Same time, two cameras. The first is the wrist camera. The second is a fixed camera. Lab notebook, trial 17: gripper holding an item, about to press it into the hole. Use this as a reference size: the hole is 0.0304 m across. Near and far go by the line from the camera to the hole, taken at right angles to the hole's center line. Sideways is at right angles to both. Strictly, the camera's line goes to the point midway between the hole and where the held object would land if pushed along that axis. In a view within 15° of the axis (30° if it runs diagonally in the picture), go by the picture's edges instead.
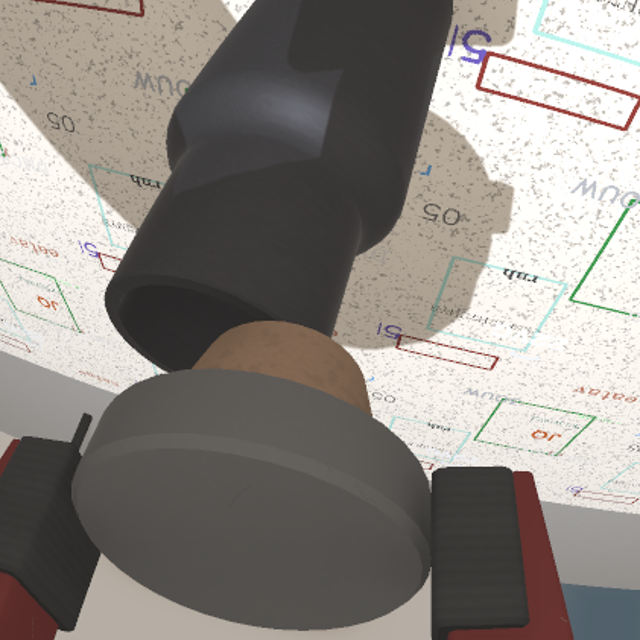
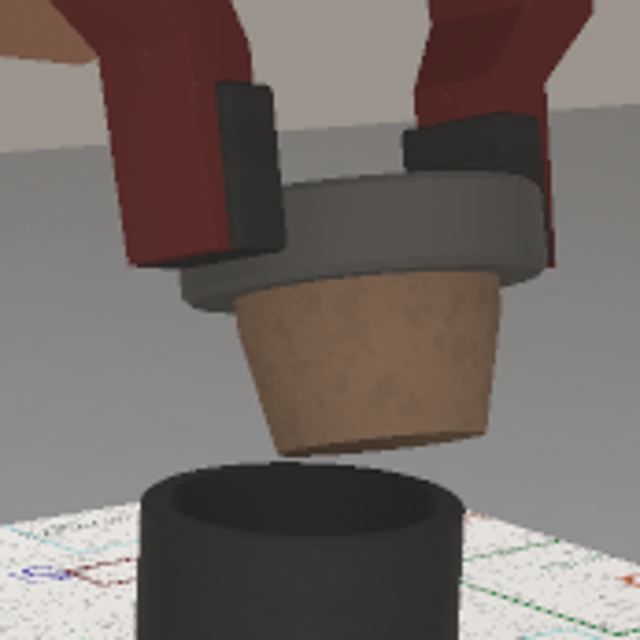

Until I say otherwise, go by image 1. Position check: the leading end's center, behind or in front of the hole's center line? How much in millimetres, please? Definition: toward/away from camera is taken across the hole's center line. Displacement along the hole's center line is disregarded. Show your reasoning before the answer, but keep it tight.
Image 1: leading end at x=283, y=385, hole at x=207, y=346
Image 2: leading end at x=382, y=444, hole at x=304, y=500
Let g be the gap along the axis, d the offset away from image 1's camera, and s the offset to the right in image 1
s ≈ 12.5 mm
In image 1 it looks 1.0 mm out along the axis: 0.9 g + 0.43 d - 0.03 s = 1.0
In image 2 it looks 6.8 mm out along the axis: 0.97 g - 0.22 d + 0.12 s = 6.8
Solving: g = 4.2 mm, d = -5.6 mm
=> 5.6 mm in front
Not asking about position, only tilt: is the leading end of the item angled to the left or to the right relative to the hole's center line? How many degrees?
1° left
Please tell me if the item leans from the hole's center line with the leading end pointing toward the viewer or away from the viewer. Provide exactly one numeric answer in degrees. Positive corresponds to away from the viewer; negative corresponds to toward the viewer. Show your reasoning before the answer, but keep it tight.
If it were straight, the item would be seen about 66° from end-on
It's seen about 46° from end-on
Its rear end leans 66 - 46 = 20° toward the viewer, so its leading end points away from the viewer
=> +20
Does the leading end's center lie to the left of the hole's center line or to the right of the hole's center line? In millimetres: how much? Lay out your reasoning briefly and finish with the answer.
Leading end at x=283, y=385, hole at x=207, y=346
Gap along the axis ≈ 4.1 mm
Pushed straight in, it lands at x=291, y=361
Its miss has a component of 83.7 px to the right
Scale that way ≈ 6.68 px/mm
Offset = 83.7 / 6.68 = 12.5 mm
=> 12.5 mm right
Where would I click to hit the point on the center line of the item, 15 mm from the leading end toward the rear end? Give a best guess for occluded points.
x=264, y=467
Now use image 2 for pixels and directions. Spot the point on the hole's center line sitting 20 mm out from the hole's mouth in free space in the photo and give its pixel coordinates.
x=313, y=327
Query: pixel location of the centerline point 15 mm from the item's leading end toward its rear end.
x=370, y=316
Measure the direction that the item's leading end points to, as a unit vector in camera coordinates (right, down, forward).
[0.12, 0.99, -0.10]
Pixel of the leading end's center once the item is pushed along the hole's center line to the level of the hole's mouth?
x=381, y=478
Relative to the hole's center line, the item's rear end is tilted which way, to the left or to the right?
Left
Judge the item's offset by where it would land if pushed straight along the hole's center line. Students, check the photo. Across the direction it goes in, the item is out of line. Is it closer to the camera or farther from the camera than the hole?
Farther
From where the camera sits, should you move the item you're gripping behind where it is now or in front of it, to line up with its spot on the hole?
In front
